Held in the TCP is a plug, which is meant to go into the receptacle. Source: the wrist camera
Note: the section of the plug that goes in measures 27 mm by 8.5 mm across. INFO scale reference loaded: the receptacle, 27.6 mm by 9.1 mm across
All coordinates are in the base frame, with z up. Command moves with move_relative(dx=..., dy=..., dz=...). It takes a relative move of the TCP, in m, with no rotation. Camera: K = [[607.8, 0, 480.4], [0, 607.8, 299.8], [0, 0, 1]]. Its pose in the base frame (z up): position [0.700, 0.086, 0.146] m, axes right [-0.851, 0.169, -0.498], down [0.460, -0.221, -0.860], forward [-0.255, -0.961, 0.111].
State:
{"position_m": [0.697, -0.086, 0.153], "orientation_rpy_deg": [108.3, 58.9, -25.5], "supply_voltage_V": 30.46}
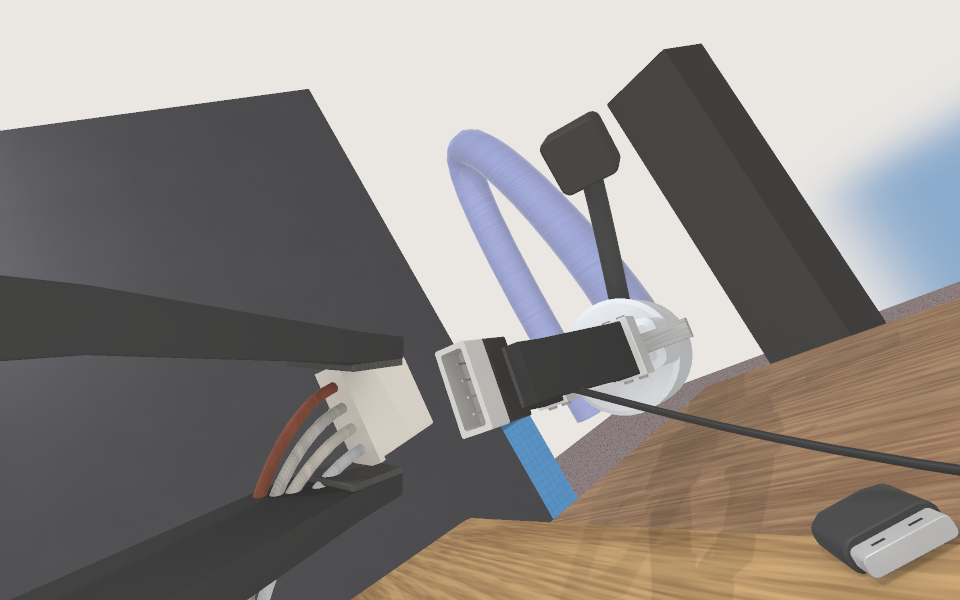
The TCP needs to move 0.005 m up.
move_relative(dx=0.000, dy=0.000, dz=0.005)
